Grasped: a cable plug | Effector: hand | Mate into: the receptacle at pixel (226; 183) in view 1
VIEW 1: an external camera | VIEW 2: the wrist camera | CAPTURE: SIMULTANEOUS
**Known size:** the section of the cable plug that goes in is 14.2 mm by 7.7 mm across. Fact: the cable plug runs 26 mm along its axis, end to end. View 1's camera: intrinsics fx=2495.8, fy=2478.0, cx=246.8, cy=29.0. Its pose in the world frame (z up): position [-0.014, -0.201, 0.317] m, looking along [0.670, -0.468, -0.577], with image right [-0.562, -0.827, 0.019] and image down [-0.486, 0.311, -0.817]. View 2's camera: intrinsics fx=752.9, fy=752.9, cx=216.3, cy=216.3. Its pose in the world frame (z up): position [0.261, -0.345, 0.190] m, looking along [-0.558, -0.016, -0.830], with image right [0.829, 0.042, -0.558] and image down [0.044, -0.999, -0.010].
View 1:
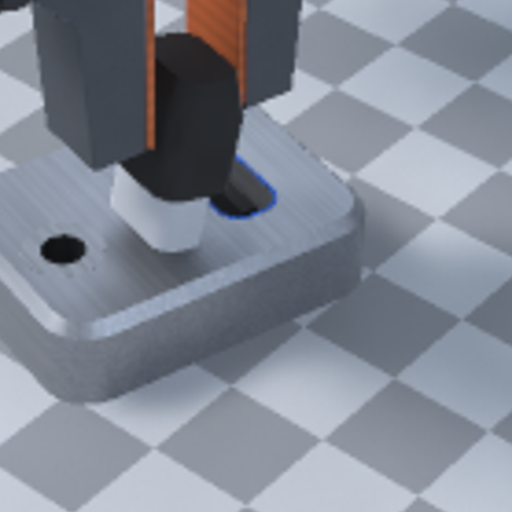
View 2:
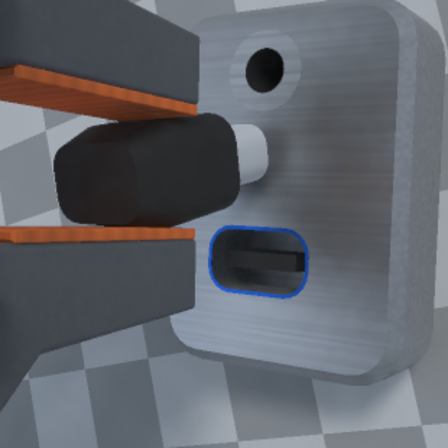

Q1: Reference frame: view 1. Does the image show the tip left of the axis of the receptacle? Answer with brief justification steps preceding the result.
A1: Tip at [154, 222], receptacle at [226, 183]
Gap along the axis ≈ 2.6 mm
Pushed straight in, it lands at [154, 237]
Its miss has a component of 71.9 px left
Scale that way ≈ 7.35 px/mm
Offset = 71.9 / 7.35 = 9.8 mm
Answer: Yes

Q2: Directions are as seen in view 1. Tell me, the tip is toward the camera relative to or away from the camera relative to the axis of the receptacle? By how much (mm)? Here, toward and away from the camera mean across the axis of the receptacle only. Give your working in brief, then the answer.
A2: View 1: tip at [154, 222], receptacle at [226, 183]
View 2: tip at [223, 153], receptacle at [256, 261]
Let g be the gap along the axis, d the offset away from view 1's camera, and s the offset to the right in view 1
s ≈ -9.8 mm
In view 1 it looks -5.4 mm out along the axis: 0.78 g + 0.63 d + 0.01 s = -5.4
In view 2 it looks 3.3 mm out along the axis: 0.51 g - 0.64 d + 0.57 s = 3.3
Solving: g = 2.7 mm, d = -11.7 mm
Answer: Toward, 11.7 mm

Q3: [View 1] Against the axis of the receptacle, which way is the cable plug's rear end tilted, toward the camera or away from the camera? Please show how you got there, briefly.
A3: If it were straight, the cable plug would be seen about 50° from end-on
It's seen about 57° from end-on
Its rear end leans 57 - 50 = 7° away from the camera, so its tip points toward the camera
Answer: Away

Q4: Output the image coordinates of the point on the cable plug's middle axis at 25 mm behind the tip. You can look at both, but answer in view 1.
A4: [188, 63]

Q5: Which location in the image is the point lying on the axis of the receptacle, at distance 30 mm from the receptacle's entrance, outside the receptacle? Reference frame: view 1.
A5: [230, 5]

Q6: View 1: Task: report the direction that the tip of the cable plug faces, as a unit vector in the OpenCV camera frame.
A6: [-0.19, 0.86, 0.47]

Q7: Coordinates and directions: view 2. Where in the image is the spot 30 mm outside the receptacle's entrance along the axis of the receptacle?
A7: [109, 272]

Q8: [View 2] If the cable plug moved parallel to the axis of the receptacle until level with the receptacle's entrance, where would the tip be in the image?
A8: [234, 155]

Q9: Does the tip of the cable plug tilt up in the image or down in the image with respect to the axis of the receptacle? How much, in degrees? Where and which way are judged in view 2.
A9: Up, 12 deg

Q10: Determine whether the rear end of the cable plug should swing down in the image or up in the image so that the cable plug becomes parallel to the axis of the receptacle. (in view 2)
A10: Up
